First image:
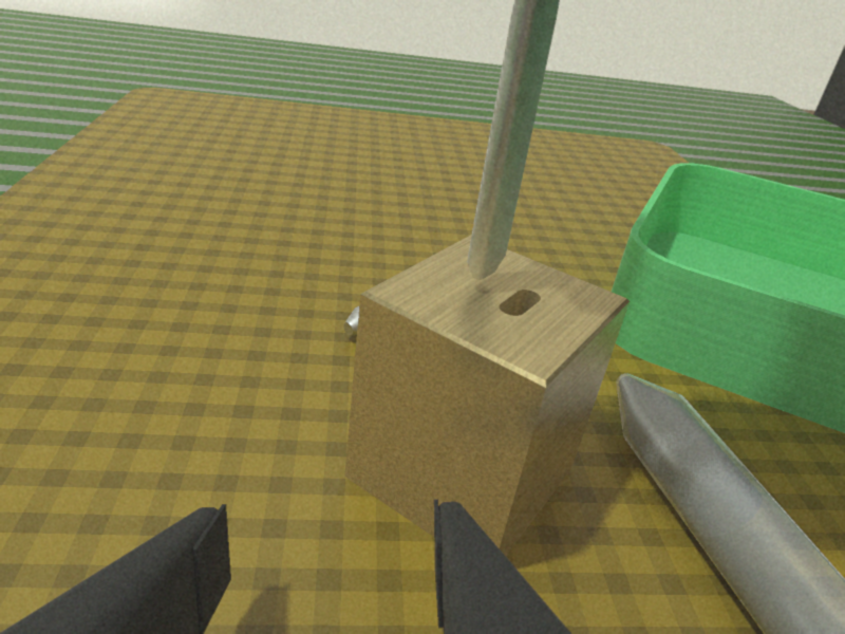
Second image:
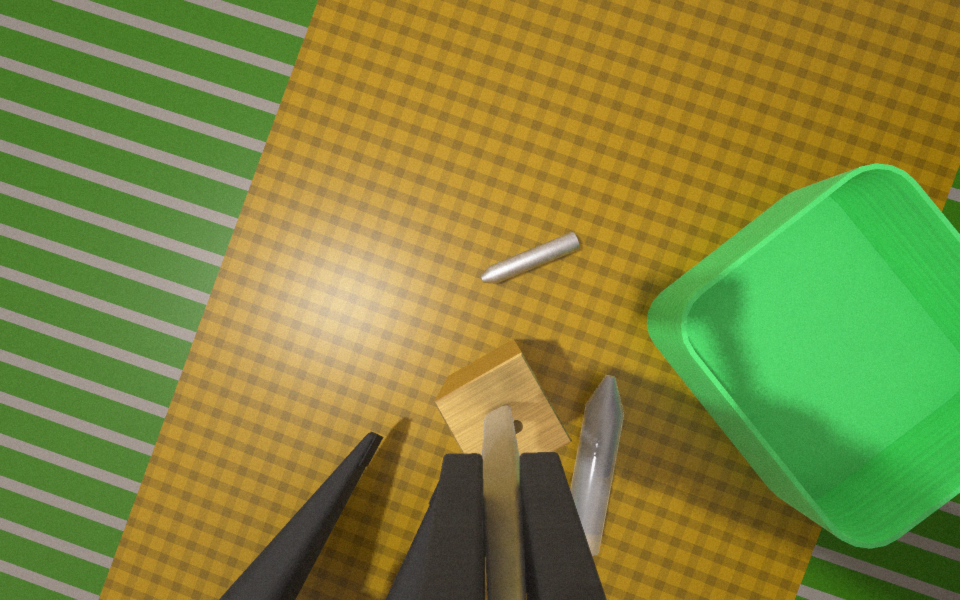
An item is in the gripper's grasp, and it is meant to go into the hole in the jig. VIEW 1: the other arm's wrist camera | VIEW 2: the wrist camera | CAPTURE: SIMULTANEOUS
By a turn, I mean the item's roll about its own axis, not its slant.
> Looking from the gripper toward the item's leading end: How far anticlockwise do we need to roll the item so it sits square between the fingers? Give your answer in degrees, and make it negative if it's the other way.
-26
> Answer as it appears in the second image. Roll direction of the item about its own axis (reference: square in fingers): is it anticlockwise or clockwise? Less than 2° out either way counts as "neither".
anticlockwise
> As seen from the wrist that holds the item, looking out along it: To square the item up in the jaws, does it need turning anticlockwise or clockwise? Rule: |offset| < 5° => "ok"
clockwise
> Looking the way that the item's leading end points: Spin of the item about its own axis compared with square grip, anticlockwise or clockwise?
anticlockwise
